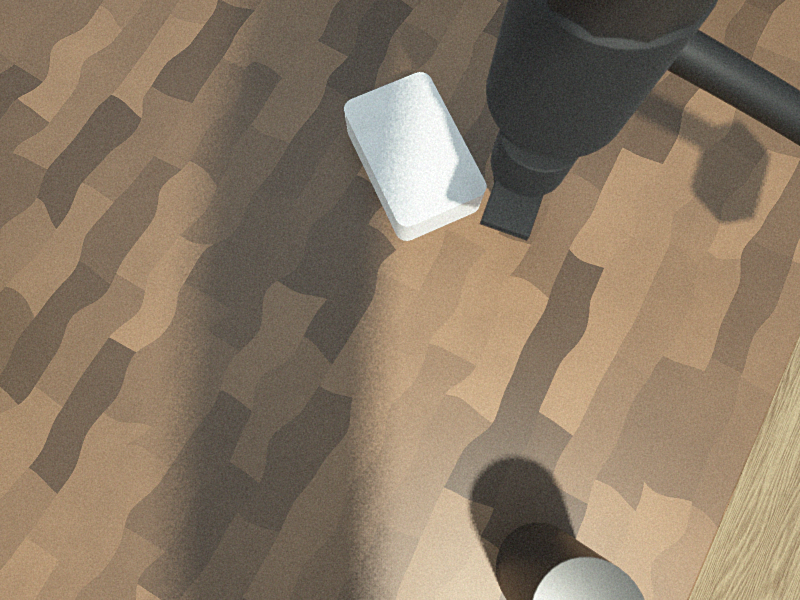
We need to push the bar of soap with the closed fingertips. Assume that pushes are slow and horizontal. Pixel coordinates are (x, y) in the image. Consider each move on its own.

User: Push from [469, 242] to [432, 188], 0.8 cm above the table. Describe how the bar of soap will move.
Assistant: It slides along with almost no turn.

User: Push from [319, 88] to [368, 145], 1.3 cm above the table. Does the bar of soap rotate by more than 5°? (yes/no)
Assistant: yes

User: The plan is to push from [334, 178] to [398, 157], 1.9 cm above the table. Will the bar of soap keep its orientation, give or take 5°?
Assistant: Yes
